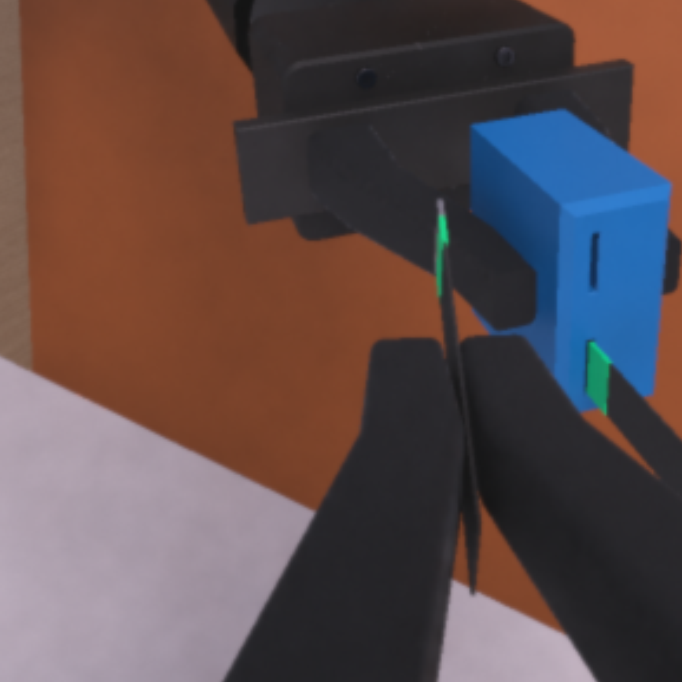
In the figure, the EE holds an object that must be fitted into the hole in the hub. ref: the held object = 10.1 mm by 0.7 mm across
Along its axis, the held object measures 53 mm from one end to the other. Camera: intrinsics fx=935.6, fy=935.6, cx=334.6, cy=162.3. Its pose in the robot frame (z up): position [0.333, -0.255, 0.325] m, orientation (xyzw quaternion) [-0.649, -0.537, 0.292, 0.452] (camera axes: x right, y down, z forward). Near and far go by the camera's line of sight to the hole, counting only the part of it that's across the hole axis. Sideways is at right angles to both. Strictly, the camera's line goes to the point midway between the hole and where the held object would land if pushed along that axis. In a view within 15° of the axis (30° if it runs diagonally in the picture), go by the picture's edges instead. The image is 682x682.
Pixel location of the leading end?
[438, 229]
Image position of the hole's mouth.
[595, 263]
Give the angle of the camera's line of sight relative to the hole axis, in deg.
42
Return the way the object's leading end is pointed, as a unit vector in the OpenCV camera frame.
[0.03, -0.51, 0.86]
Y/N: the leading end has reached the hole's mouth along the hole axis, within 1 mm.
no
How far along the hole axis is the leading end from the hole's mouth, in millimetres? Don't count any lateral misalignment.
5.3 mm
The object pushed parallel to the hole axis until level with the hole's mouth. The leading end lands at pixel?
[425, 213]
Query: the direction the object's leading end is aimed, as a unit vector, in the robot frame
[-0.96, 0.27, 0.10]
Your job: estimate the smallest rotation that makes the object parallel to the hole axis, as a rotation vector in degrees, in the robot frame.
[-1, -9, 16]
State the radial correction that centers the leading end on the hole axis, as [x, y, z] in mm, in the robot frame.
[0.6, 29.7, -9.6]
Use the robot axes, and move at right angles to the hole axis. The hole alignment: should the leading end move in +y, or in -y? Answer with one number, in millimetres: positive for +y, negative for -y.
29.7
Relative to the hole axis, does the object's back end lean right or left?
left
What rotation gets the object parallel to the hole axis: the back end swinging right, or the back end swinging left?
right
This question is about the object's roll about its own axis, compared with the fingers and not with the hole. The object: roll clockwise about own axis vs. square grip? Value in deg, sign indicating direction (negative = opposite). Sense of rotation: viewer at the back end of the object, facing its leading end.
0
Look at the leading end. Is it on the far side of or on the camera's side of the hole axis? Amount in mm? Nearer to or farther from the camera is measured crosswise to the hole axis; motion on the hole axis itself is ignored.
28.2 mm to the camera's side
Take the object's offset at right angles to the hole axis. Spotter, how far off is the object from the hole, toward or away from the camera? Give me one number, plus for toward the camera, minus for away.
+28.2 mm
